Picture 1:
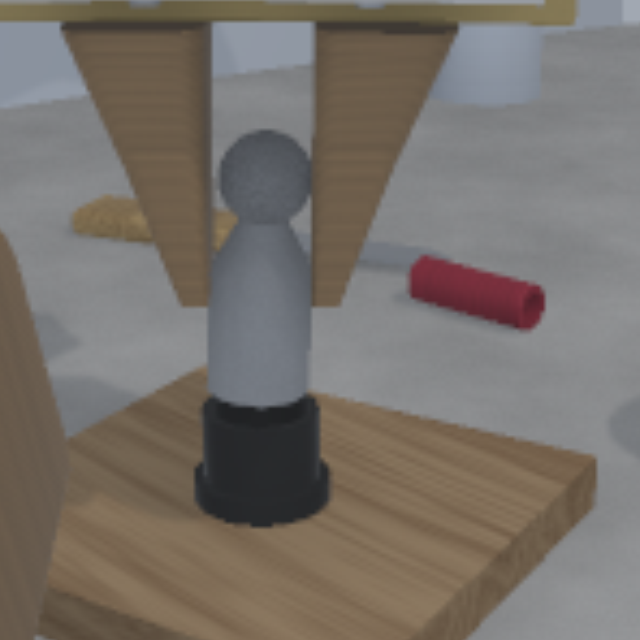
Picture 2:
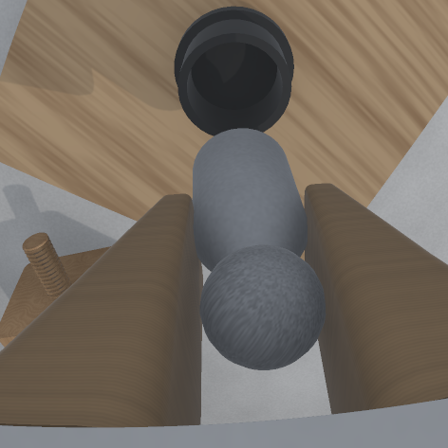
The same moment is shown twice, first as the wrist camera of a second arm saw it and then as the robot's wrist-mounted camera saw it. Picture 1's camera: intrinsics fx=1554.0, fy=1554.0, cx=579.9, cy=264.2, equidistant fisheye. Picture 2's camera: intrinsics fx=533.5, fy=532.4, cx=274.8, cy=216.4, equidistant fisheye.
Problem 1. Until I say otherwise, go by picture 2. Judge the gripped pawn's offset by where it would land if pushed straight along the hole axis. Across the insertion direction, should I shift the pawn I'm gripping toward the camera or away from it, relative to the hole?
I should shift it toward the camera.

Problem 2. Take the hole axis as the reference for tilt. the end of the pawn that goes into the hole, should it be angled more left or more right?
right

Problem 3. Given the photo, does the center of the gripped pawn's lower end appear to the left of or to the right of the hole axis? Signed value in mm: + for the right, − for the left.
0.4

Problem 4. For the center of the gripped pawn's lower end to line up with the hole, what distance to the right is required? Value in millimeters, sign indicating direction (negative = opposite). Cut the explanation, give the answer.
-0.4

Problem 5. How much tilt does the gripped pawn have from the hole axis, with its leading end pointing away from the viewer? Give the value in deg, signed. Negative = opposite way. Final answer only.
0
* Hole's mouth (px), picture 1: [260, 407]
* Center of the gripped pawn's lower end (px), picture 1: [257, 388]
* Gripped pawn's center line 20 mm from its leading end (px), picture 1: [261, 280]
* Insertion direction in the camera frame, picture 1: [-0.05, 0.95, 0.30]
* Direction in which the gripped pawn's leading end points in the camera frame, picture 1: [-0.10, 0.95, 0.29]
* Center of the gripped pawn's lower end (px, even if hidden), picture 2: [240, 171]
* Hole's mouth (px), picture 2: [234, 88]
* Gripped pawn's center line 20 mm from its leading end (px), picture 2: [250, 230]
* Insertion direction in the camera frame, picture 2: [-0.08, -0.54, 0.84]
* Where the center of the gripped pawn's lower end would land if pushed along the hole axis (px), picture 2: [239, 150]
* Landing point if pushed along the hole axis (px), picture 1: [258, 436]
